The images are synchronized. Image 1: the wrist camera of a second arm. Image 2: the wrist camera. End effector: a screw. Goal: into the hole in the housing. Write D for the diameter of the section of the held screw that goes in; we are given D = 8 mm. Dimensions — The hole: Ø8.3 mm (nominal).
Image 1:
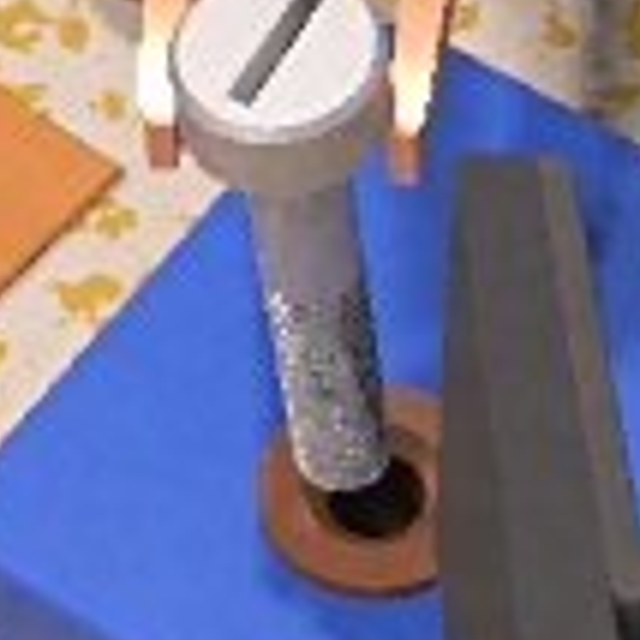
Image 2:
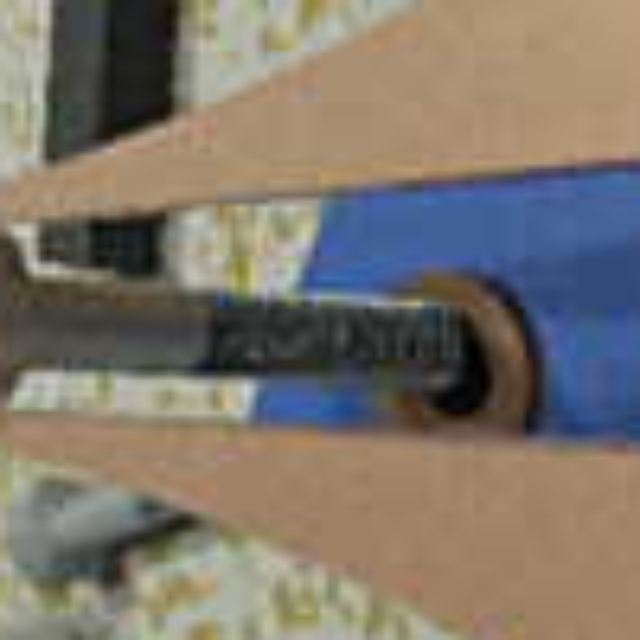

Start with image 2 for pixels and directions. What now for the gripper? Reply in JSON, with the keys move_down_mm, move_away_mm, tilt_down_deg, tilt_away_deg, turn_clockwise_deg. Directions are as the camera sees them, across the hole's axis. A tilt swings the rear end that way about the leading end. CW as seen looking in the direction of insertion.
{"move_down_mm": 2.6, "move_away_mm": 1.4, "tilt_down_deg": 4, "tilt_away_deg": -1, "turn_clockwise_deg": 0}
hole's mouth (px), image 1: (375, 483)
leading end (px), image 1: (343, 451)
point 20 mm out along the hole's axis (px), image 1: (373, 346)
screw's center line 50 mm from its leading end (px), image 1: (281, 80)
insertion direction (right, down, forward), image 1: [0.04, 0.57, 0.82]
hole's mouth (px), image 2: (442, 376)
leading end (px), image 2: (431, 347)
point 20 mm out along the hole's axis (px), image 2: (270, 383)
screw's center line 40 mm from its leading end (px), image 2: (55, 323)
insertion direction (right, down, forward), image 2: [0.88, 0.00, 0.47]
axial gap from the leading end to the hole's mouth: 3 mm
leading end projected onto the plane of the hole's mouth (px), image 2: (452, 346)
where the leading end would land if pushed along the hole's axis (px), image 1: (344, 467)

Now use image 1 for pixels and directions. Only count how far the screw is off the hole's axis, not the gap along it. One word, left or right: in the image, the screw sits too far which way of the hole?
left

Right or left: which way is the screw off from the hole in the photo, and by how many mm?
Left, 3 mm
